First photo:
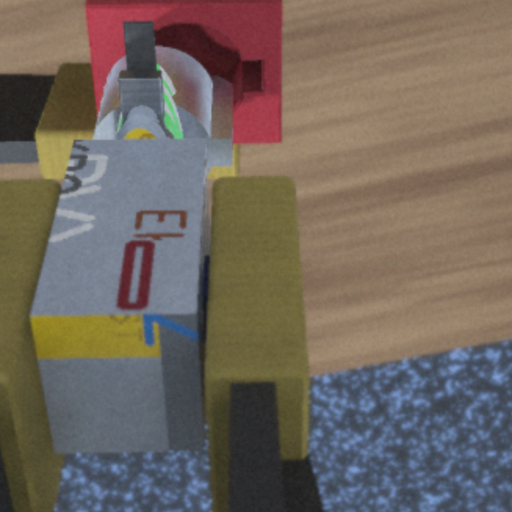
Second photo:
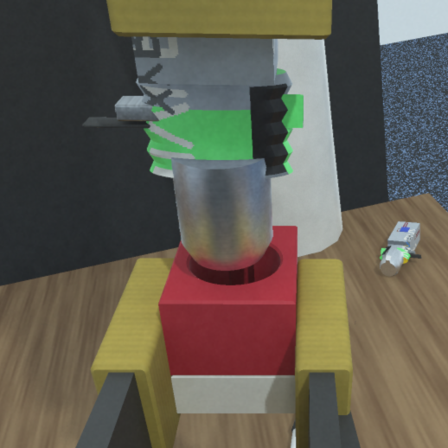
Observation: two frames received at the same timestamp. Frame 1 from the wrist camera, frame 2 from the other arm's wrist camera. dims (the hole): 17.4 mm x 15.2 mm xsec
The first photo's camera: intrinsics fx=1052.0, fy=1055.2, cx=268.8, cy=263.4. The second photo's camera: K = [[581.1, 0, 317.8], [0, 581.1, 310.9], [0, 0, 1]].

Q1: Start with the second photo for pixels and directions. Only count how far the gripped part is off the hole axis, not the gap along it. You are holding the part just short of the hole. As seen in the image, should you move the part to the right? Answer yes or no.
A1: Yes
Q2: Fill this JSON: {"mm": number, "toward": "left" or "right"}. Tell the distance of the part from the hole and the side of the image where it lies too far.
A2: {"mm": 0.9, "toward": "left"}
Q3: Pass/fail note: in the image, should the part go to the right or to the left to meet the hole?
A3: To the right
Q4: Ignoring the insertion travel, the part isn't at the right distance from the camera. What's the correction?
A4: Move it farther from the camera.
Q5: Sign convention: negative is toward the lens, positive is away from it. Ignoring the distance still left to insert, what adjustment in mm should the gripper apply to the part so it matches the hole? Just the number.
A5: 3.2
